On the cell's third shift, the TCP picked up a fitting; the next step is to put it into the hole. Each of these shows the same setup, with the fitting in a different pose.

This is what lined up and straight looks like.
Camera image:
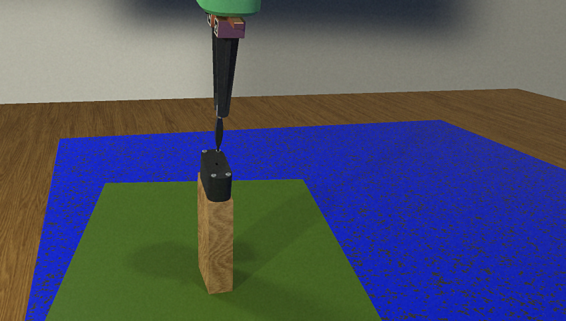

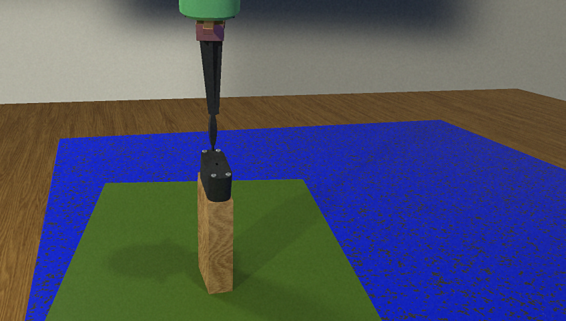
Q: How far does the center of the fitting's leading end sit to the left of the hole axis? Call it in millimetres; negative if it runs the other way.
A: 6
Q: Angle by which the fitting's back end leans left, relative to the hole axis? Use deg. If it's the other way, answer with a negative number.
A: 3
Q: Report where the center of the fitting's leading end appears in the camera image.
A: [212, 150]
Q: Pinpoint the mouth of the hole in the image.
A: [217, 163]
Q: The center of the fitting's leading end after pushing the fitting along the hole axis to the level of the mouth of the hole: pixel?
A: [212, 161]
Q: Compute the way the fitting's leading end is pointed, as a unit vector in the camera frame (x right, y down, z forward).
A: [-0.04, 0.95, 0.32]
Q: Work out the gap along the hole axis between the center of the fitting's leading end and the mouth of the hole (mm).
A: 14 mm

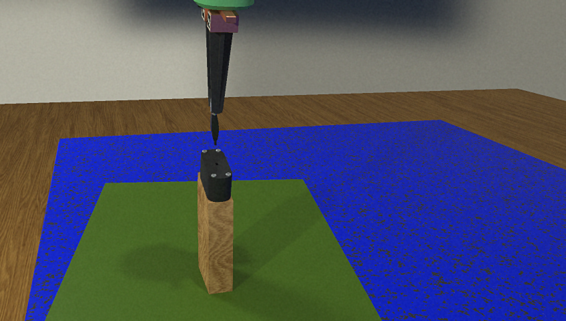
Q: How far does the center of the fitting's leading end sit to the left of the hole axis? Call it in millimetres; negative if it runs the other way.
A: 3
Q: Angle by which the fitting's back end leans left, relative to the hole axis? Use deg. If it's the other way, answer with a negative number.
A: 4
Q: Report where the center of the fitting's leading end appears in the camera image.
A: [215, 144]
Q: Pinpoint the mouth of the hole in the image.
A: [217, 163]
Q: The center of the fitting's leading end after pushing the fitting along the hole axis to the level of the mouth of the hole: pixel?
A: [214, 163]
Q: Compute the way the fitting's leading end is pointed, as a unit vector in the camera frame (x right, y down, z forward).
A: [-0.04, 0.79, 0.62]
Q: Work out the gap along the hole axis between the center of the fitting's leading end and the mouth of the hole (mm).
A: 25 mm

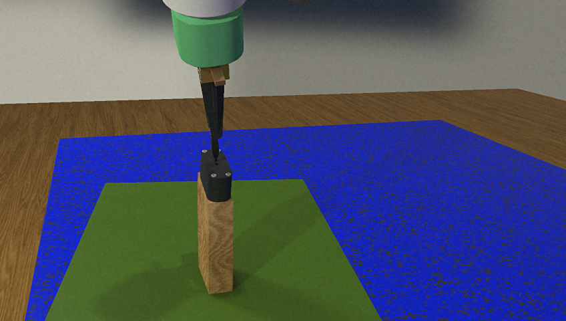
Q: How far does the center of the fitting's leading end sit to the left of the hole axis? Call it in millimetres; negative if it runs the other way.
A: 2
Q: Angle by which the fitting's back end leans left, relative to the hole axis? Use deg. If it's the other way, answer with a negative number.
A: 5
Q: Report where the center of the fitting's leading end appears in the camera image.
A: [215, 160]
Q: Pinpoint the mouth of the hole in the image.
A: [217, 163]
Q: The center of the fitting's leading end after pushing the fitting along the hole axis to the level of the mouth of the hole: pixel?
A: [215, 162]
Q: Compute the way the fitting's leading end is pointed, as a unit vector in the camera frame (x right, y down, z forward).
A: [-0.04, 0.66, 0.75]
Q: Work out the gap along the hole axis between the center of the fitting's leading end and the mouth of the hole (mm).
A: 2 mm

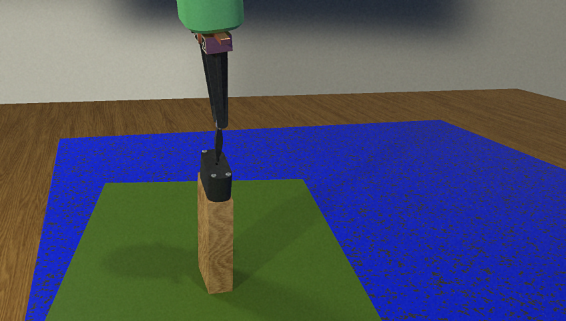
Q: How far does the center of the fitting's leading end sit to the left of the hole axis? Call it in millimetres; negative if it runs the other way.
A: 0
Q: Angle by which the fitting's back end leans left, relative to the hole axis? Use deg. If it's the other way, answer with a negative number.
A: 0
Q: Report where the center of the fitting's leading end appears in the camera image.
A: [217, 160]
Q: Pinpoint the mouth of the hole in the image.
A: [217, 163]
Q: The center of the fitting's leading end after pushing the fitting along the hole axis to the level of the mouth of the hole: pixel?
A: [217, 162]
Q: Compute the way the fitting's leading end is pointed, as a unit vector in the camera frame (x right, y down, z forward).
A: [-0.10, 0.87, 0.48]
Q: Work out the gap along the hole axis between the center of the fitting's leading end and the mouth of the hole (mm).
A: 2 mm

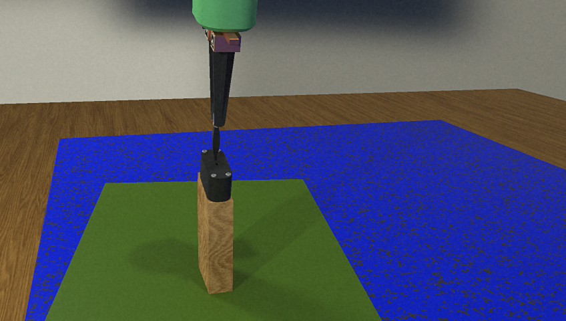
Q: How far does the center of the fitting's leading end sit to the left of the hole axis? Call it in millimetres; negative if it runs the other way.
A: 3
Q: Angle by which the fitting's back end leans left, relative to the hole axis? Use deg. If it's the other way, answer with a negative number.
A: 1
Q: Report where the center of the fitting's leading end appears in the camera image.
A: [215, 159]
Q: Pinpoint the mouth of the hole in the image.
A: [217, 163]
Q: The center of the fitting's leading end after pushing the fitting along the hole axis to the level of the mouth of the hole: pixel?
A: [215, 159]
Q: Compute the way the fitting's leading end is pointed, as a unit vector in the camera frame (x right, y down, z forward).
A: [-0.09, 0.89, 0.45]
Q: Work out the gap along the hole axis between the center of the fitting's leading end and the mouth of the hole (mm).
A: 0 mm

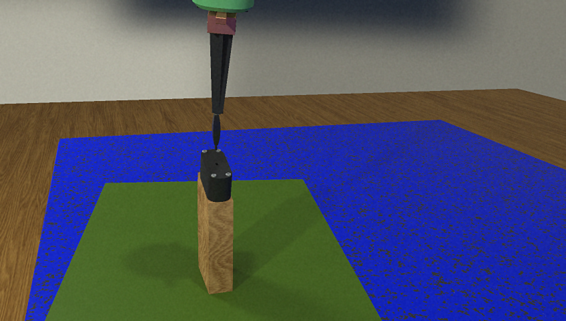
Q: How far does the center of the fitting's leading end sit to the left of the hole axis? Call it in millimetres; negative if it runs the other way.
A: 2
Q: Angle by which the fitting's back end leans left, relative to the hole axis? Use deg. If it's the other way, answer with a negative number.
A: 2
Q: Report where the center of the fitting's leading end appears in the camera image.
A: [215, 149]
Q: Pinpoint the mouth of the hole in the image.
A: [217, 163]
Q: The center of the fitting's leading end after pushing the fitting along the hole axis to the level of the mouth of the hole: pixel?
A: [215, 166]
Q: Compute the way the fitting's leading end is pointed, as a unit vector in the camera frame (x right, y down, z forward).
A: [-0.06, 0.91, 0.42]
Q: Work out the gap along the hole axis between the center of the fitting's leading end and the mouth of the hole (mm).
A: 22 mm

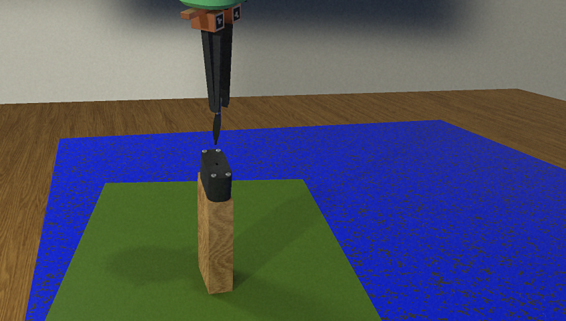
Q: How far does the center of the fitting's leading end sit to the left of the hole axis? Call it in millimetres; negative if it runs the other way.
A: 3
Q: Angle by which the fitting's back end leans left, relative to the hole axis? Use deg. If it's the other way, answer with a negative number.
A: -1
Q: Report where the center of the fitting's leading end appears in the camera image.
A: [215, 143]
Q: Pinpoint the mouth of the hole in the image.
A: [217, 163]
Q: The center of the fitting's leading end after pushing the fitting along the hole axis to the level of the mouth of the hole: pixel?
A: [214, 164]
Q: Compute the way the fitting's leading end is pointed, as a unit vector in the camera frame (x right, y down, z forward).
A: [-0.14, 0.80, 0.59]
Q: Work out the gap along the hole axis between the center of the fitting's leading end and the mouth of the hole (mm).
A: 26 mm
